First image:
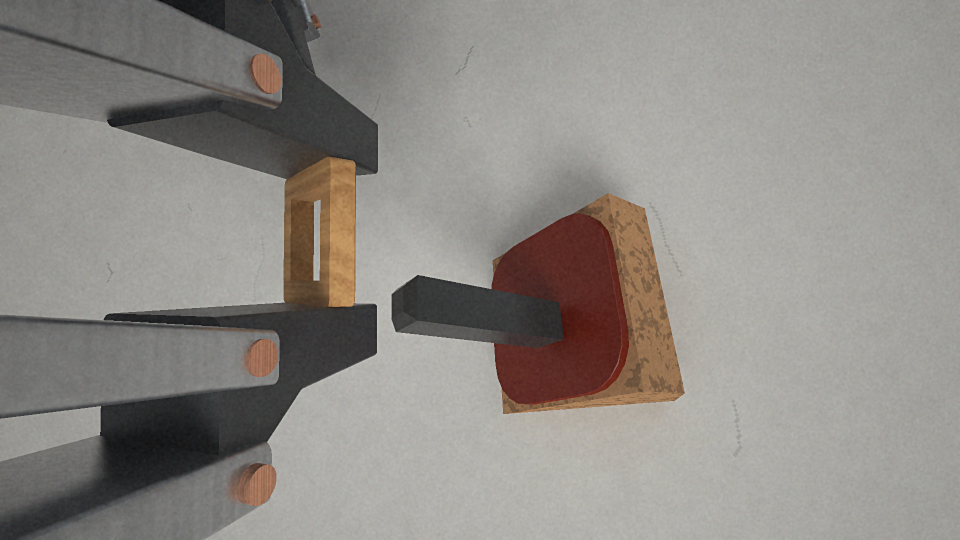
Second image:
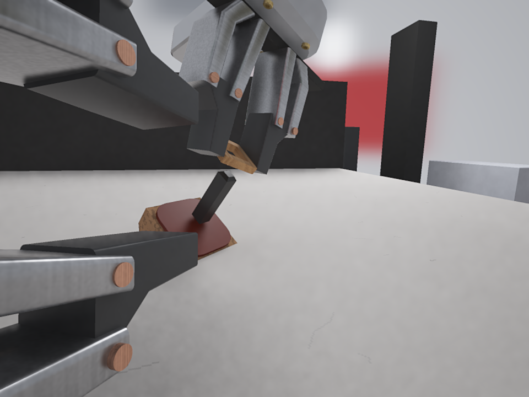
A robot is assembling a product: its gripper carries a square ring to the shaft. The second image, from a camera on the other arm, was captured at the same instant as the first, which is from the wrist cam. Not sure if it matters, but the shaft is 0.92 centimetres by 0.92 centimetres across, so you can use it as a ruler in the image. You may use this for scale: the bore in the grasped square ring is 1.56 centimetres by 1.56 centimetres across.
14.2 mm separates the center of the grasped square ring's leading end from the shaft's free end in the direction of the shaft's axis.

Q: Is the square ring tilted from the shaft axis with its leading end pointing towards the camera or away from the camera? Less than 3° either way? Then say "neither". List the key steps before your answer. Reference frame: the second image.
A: If it were straight, the square ring would be seen about 64° from end-on
It's seen about 73° from end-on
Its back end leans 73 - 64 = 9° away from the camera, so its leading end points towards the camera
So: Towards

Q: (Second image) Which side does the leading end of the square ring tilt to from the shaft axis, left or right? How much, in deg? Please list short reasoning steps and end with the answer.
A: Leading end at (228, 156)
10 mm back along its center line: (239, 141)
If it were straight, that would be at (237, 141)
The difference has a component of 1.3 px right
At about 1.88 px/mm, that's 1.3 / 1.88 = 0.7 mm
Its back end leans asin(0.7 / 10) = 4° that way, so its leading end points left
So: Left, 4°

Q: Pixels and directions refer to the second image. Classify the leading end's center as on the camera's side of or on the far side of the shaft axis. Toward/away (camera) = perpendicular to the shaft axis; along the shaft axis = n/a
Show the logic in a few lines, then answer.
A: The second image: leading end at (228, 156), shaft at (228, 173)
The first image: leading end at (328, 238), shaft at (397, 302)
Let g be the gap along the axis, d the offset away from the second image's camera, and s the offset to the right in the second image
s ≈ -5.6 mm
In the second image it looks 8.1 mm out along the axis: 0.87 g + 0.49 d + 0.01 s = 8.1
In the first image it looks 14.3 mm out along the axis: 0.91 g - 0.32 d + 0.26 s = 14.3
Solving: g = 14.3 mm, d = -8.7 mm
So: Camera's side

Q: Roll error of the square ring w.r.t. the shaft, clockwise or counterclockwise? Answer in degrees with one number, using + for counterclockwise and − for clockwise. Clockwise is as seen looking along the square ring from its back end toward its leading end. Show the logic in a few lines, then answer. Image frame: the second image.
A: Across its leading end, its midline runs from (211, 149) to (243, 162)
Matched to the shaft, that would run from (215, 153) to (240, 158)
So it's rolled about 18° clockwise
So: -18
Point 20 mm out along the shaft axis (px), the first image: (289, 286)
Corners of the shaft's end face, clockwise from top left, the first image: (391, 294), (403, 286), (403, 311), (391, 318)
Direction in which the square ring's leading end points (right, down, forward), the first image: [0.77, 0.02, 0.63]
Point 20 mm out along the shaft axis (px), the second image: (245, 148)
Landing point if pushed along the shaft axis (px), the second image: (216, 174)
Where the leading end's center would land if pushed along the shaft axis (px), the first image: (398, 253)

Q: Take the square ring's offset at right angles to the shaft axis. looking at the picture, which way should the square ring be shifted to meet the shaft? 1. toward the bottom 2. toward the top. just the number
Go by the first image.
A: 1
